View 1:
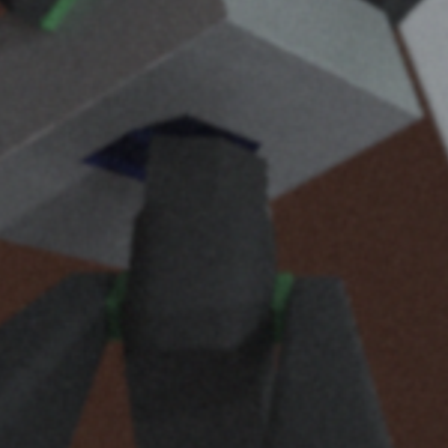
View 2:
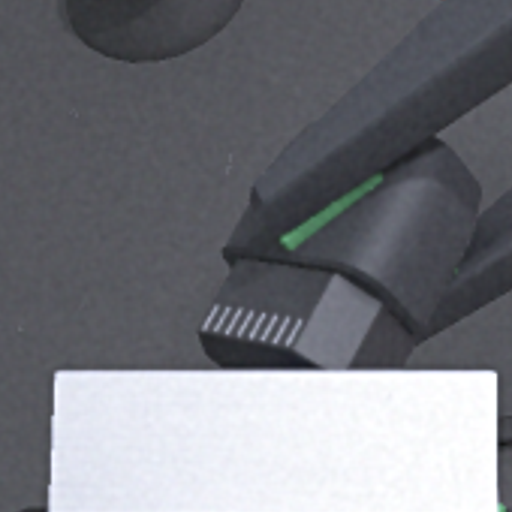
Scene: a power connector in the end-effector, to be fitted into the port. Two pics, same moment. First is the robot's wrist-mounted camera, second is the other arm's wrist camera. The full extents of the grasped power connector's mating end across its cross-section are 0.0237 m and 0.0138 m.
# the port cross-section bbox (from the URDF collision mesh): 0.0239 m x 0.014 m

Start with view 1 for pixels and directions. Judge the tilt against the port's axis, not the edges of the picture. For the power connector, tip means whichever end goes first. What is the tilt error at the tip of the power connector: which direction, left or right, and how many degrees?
Right, 17°
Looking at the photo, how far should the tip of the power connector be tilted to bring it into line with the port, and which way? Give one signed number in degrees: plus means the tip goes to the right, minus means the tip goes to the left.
-17°
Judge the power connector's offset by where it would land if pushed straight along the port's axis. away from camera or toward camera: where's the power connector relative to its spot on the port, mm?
away from camera, 3 mm
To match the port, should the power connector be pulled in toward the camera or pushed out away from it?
Pulled in
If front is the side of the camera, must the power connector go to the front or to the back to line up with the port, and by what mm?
To the front, 3 mm.
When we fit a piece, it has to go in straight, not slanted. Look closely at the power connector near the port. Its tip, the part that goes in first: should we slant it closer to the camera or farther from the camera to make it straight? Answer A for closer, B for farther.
A
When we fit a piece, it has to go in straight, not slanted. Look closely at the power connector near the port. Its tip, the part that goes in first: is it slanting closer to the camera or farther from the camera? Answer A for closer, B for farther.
B
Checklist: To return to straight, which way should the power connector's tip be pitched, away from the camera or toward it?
The tip should be pitched 21° toward the camera.
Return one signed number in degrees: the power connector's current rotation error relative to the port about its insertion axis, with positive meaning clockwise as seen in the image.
34
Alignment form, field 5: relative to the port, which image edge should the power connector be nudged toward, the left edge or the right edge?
Left edge
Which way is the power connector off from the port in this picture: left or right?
right
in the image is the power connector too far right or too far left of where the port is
too far right
